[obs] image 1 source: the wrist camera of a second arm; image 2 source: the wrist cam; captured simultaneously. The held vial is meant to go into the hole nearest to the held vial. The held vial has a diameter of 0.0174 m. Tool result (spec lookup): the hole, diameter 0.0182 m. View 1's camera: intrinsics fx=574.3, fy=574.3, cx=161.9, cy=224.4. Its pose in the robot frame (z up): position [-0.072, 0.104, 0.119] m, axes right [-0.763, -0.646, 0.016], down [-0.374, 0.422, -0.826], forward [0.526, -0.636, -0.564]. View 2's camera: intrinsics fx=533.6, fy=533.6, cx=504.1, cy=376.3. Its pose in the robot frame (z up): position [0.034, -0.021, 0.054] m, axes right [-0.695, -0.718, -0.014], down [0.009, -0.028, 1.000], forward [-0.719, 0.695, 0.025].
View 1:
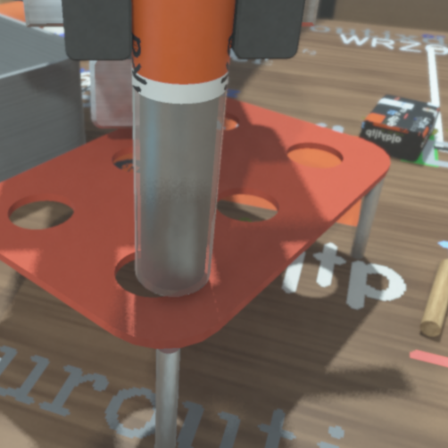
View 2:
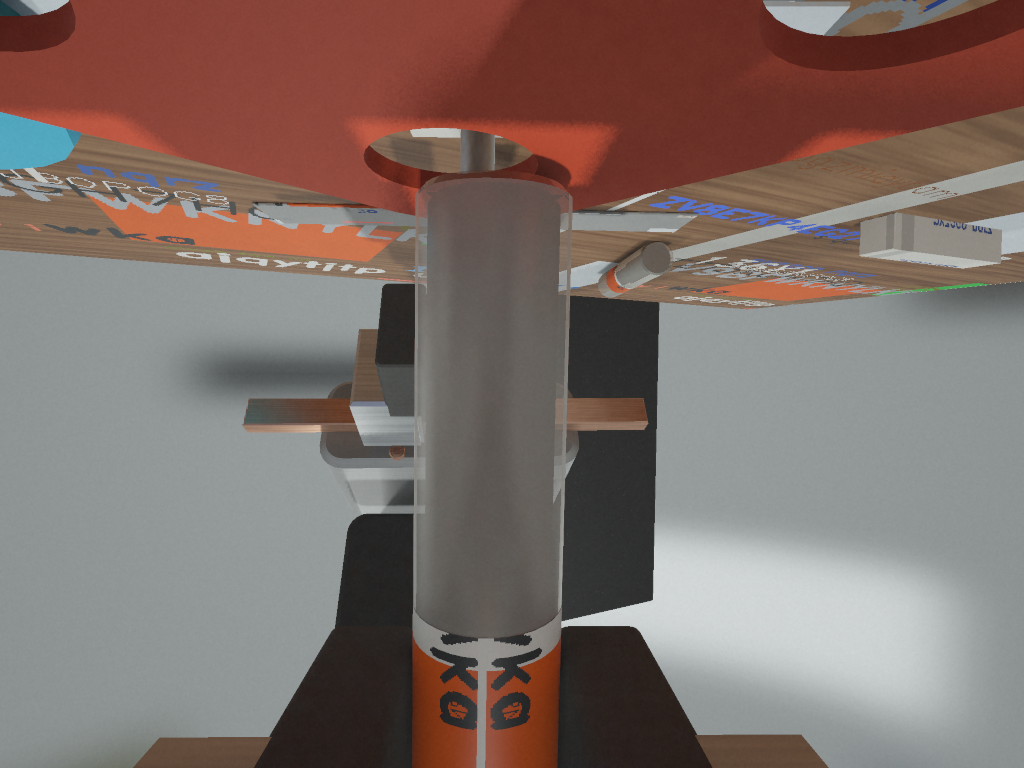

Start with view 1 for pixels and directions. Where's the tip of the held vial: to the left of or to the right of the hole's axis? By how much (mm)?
4.7 mm right
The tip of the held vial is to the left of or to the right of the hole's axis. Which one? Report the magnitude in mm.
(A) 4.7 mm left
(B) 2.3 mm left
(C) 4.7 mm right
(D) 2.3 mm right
C
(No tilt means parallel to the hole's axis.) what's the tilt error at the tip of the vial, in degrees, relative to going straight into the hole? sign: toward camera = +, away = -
-3°
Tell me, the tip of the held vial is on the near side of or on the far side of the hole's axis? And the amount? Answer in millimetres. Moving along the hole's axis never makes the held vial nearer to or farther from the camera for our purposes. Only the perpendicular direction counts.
2.4 mm to the near side
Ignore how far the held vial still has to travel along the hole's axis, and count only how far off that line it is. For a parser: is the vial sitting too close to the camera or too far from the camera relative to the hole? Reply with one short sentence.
It is too close to the camera.
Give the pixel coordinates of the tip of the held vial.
(172, 273)
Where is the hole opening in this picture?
(152, 272)
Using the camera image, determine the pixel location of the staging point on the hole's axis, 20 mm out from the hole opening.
(153, 200)
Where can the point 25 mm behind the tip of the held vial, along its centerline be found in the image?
(176, 182)
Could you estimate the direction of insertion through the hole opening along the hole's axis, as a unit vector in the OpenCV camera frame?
[-0.02, 0.83, 0.56]
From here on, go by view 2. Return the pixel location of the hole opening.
(452, 165)
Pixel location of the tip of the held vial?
(494, 191)
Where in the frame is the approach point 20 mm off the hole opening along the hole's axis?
(450, 354)
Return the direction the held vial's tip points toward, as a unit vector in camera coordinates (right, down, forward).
[0.02, -1.00, -0.08]
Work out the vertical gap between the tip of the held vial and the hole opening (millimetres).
1.7
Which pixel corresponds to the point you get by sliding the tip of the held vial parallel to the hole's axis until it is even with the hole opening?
(494, 175)
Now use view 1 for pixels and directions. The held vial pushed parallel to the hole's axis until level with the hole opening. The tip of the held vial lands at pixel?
(172, 278)
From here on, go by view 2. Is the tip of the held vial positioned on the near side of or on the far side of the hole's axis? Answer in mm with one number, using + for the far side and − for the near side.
2.6
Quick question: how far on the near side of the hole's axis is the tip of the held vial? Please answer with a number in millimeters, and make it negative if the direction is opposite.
-2.6
